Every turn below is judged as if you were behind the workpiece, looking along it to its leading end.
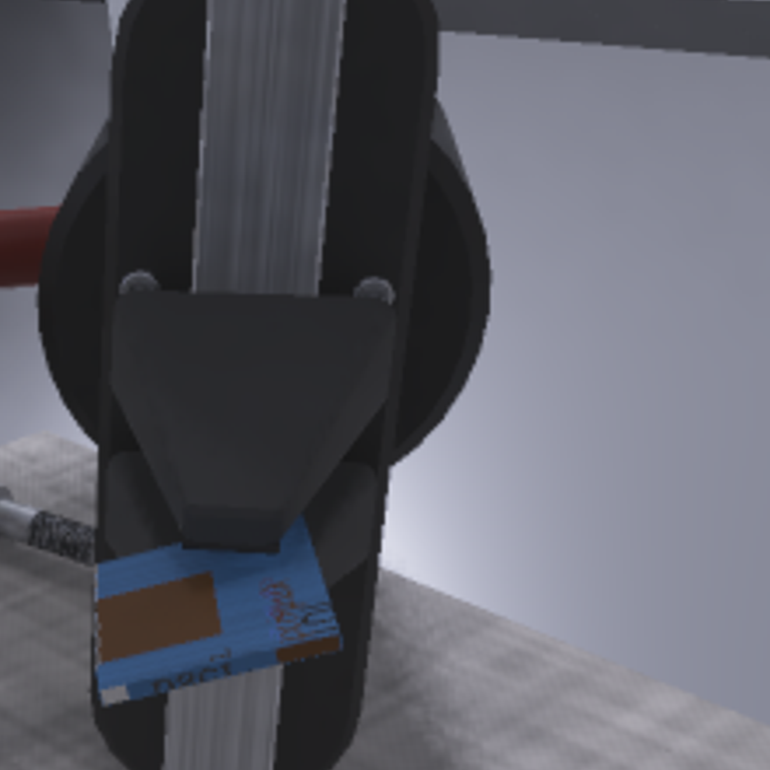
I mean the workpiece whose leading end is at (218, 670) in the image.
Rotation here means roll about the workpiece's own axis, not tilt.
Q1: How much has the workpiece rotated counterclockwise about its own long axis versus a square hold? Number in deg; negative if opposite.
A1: -17
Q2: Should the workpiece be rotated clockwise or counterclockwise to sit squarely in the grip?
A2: counterclockwise
